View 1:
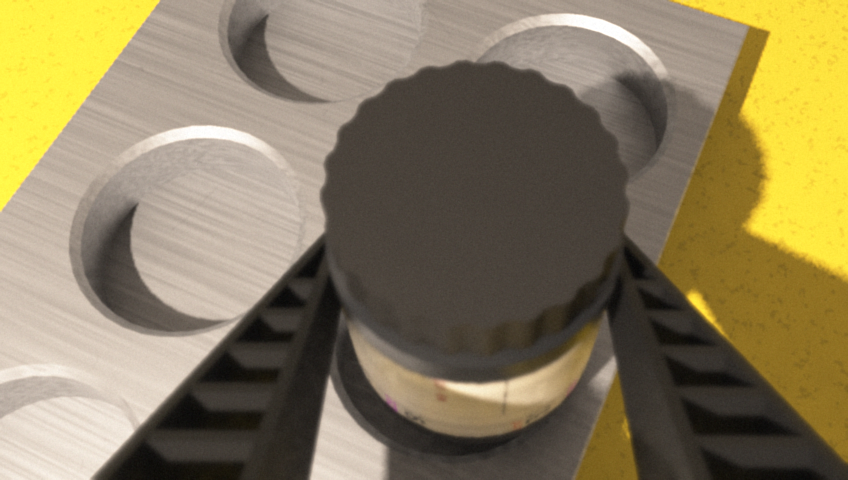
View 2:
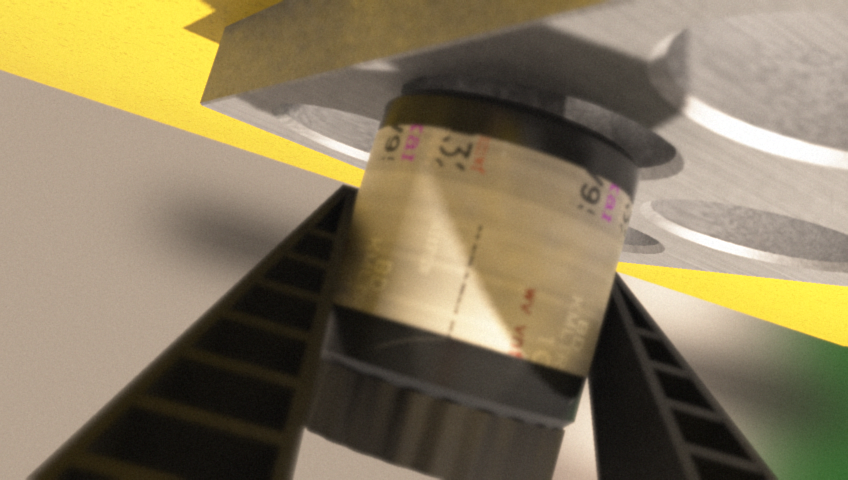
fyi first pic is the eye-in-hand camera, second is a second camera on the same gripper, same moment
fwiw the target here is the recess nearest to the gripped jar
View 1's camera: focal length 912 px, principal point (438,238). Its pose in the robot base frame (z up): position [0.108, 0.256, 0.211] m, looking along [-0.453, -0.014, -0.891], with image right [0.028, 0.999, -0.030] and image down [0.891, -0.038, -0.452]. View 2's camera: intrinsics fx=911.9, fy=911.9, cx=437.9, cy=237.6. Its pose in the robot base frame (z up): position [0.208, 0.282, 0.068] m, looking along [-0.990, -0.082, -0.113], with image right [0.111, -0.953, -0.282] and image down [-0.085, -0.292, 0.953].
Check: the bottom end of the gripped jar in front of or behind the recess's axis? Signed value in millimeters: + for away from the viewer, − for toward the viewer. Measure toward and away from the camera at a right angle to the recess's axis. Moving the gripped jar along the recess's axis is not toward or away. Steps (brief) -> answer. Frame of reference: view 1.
View 1: leading end at (472,330), recess at (451,335)
View 2: leading end at (513,136), recess at (539,132)
Let g be the gap along the axis, d the offset away from view 1's camera, and s the offset to the right in view 1
s ≈ 4.5 mm
In view 1 it looks 1.0 mm out along the axis: 0.36 g + 0.93 d - 0.03 s = 1.0
In view 2 it looks 1.9 mm out along the axis: 0.97 g + 0.25 d - 0.04 s = 1.9
Solving: g = 2.0 mm, d = 0.4 mm
Answer: 0.4
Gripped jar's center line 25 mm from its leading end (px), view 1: (473,283)
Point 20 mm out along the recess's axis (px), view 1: (450,299)
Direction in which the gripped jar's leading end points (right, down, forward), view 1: [0.03, 0.45, 0.89]
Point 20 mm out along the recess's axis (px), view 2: (511,231)
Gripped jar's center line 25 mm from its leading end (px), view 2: (477,260)
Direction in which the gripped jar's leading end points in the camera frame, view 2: [0.28, -0.95, 0.11]
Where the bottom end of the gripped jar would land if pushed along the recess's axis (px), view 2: (516,126)
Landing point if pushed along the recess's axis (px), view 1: (472,333)

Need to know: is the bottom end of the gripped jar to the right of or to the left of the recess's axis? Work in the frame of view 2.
Left
